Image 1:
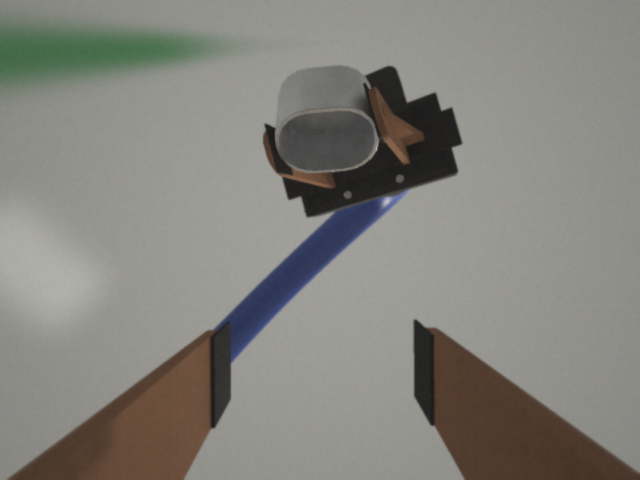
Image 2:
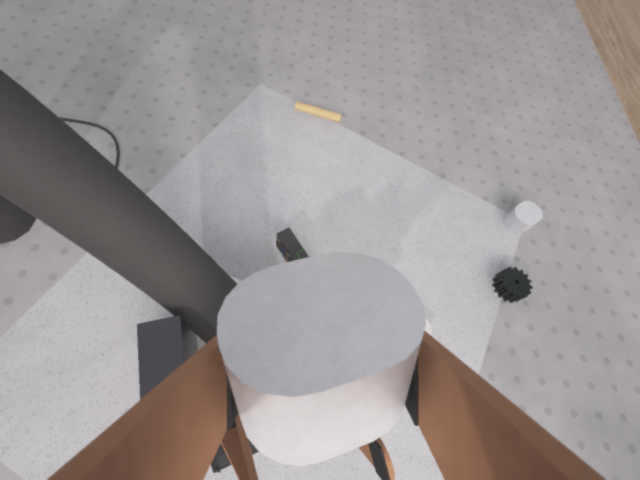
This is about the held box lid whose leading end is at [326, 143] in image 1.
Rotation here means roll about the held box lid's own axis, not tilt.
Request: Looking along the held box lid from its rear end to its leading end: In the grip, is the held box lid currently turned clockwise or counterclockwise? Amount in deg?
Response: counterclockwise, 19°
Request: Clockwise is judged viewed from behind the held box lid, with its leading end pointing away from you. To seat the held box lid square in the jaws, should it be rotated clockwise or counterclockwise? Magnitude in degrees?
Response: clockwise, 19°
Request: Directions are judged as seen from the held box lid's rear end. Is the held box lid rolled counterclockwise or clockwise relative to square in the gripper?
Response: counterclockwise
